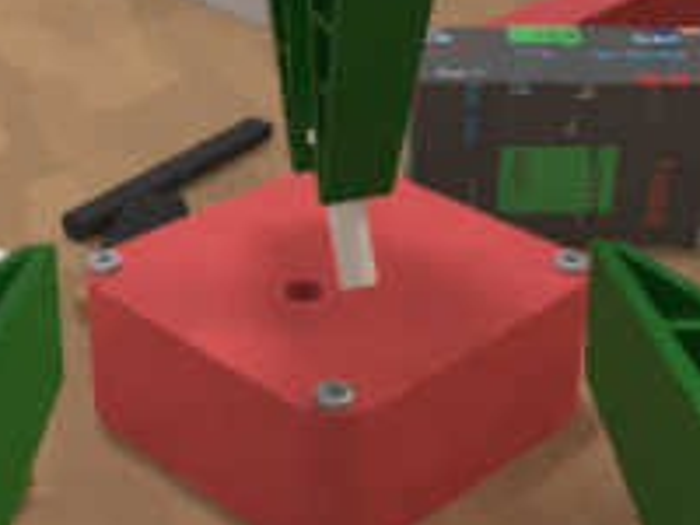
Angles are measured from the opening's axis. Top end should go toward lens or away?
toward
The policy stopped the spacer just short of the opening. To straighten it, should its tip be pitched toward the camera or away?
Its tip should be pitched away from the camera.
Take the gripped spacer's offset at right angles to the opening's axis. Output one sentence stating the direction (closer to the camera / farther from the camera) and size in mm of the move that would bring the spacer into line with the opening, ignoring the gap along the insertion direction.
Move it 11.4 mm farther from the camera.
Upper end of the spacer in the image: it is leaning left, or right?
left
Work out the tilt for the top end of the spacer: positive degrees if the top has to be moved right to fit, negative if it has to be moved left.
+10.1°
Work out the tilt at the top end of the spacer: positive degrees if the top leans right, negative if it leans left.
-10.1°
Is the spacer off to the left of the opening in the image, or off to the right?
It's off to the right.
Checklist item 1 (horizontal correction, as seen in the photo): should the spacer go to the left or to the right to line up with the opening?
Left
